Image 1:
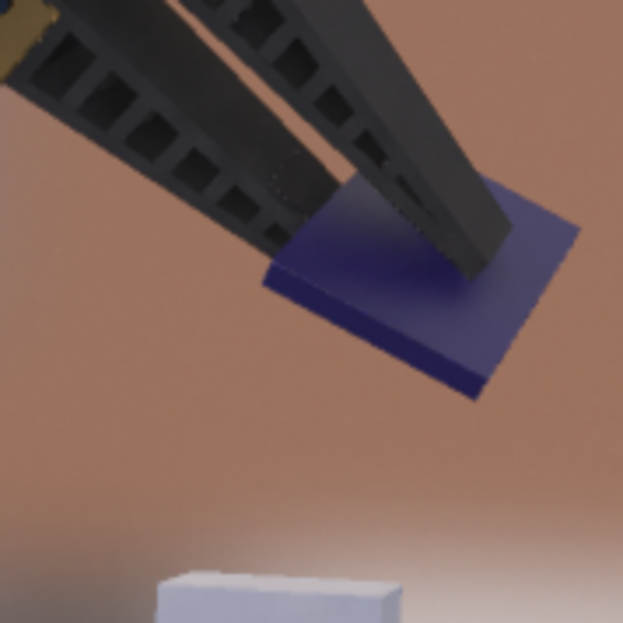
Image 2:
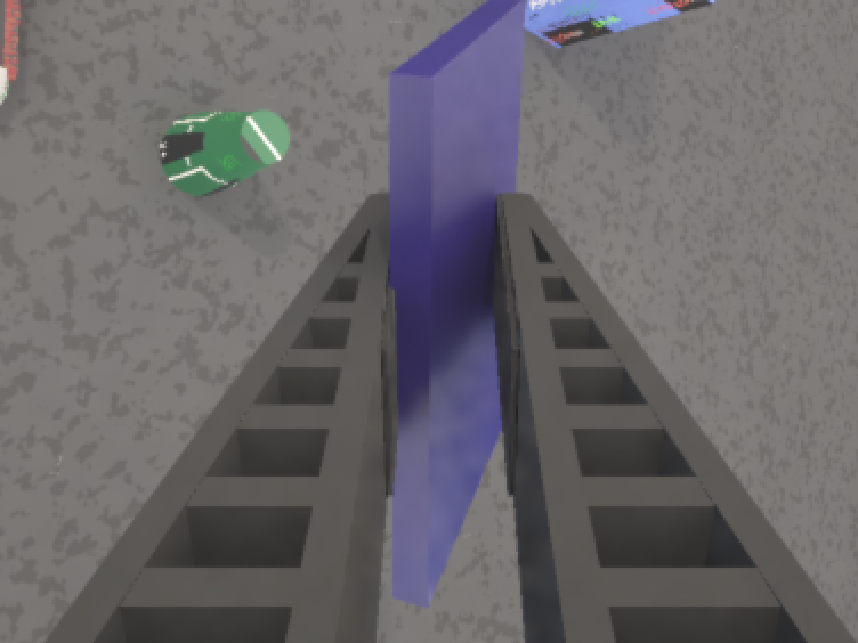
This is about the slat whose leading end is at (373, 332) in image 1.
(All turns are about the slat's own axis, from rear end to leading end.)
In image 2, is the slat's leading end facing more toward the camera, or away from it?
away
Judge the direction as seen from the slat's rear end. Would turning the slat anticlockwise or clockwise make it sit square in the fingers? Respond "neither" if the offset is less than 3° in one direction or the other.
anticlockwise
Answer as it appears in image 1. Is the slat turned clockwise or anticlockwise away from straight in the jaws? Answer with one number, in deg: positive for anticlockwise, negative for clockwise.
18
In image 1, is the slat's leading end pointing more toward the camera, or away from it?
toward
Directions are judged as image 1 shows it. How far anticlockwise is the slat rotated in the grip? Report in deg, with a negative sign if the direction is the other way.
18
